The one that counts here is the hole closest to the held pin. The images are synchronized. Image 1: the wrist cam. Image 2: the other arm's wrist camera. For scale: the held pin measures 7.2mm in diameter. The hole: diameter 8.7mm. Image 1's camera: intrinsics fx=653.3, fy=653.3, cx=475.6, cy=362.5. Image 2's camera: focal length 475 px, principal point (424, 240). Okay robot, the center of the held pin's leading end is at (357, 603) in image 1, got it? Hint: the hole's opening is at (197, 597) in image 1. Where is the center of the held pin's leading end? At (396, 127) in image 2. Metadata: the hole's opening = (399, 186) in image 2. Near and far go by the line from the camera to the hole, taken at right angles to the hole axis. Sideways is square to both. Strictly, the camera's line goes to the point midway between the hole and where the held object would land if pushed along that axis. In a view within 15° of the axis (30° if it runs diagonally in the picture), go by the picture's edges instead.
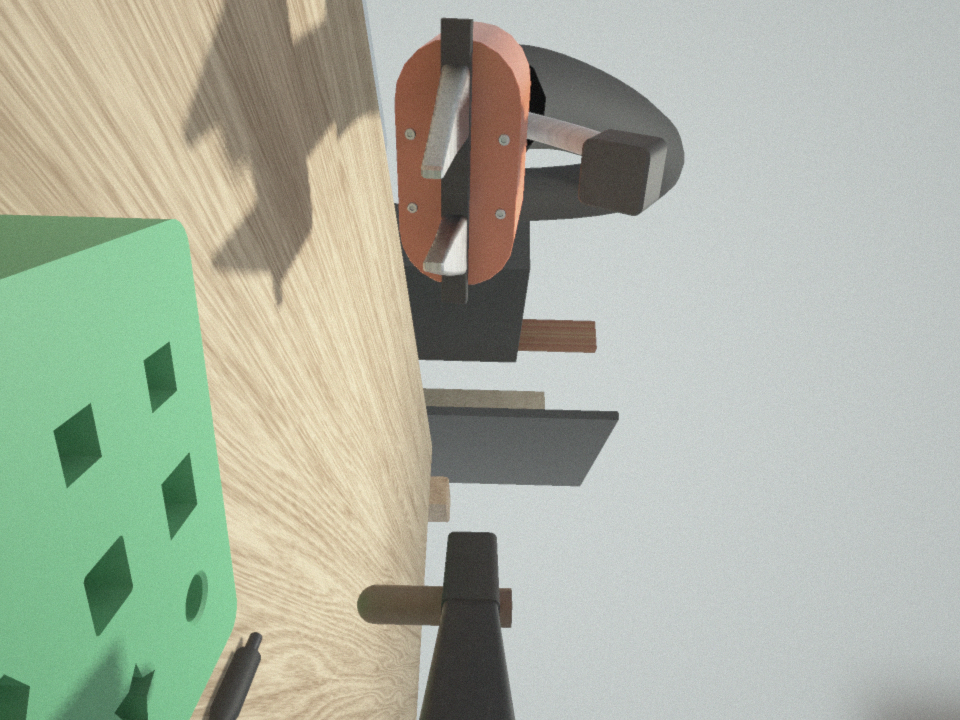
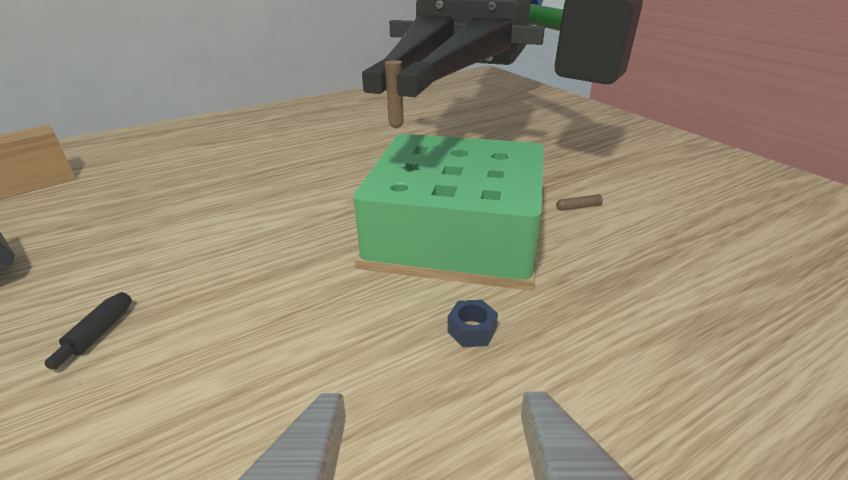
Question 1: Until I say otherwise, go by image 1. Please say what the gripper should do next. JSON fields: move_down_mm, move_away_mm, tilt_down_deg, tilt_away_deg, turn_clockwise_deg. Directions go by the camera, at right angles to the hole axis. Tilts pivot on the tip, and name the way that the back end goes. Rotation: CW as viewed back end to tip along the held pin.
{"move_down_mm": -0.2, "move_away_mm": 0.0, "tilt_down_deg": 0, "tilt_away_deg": 0, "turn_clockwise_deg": 0}
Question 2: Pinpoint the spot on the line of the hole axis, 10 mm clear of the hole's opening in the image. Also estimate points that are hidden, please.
(248, 599)
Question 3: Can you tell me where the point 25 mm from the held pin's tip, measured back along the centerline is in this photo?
(486, 607)
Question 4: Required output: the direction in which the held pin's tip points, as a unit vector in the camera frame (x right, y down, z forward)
[-1.00, -0.03, 0.00]
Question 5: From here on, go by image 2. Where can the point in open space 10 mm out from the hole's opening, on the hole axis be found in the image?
(398, 168)
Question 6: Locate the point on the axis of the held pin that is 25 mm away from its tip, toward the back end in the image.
(393, 73)
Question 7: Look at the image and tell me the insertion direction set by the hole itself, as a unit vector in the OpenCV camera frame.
[0.01, 0.83, 0.55]
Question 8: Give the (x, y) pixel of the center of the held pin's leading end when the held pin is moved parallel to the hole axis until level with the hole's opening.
(399, 186)
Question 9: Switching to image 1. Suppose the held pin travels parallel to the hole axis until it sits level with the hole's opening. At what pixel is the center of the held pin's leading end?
(196, 599)
